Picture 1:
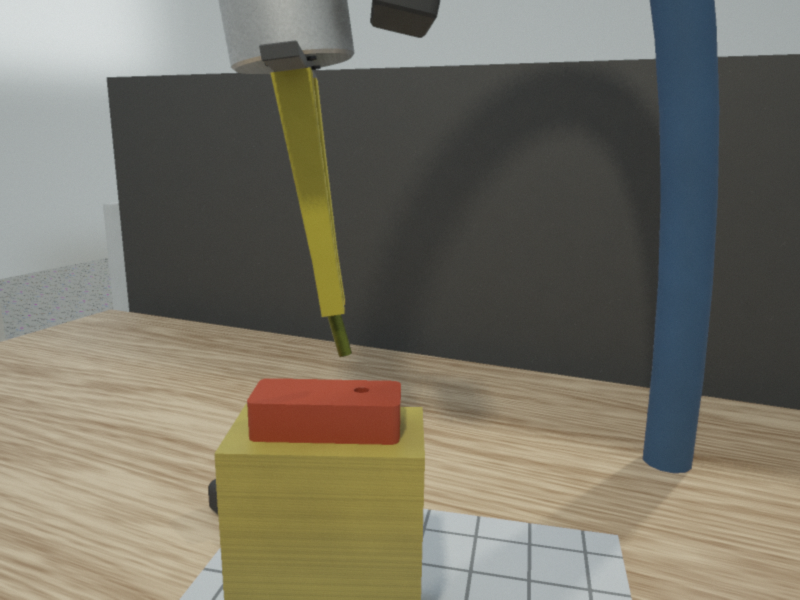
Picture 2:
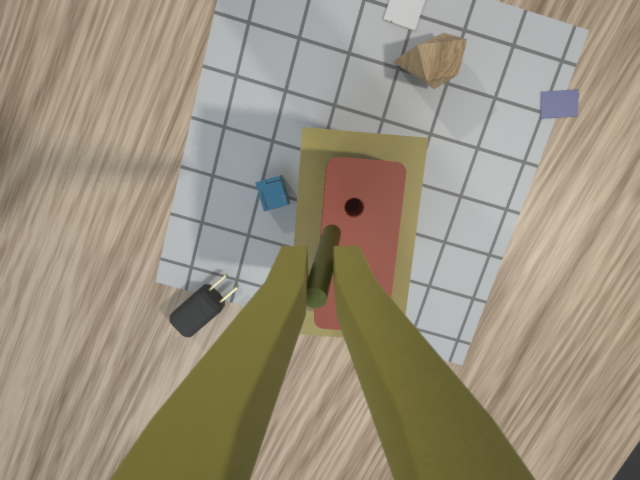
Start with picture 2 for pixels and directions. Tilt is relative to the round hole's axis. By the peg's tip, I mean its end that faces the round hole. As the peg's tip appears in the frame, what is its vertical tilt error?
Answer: Tip tilted up
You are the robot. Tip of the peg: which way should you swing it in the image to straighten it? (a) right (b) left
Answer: b
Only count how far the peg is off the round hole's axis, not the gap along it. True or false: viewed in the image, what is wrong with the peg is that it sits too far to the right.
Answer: False
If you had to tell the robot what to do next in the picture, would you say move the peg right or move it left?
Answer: I'd say move it right.
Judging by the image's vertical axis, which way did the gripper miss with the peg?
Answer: Down
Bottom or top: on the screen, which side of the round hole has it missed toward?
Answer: bottom
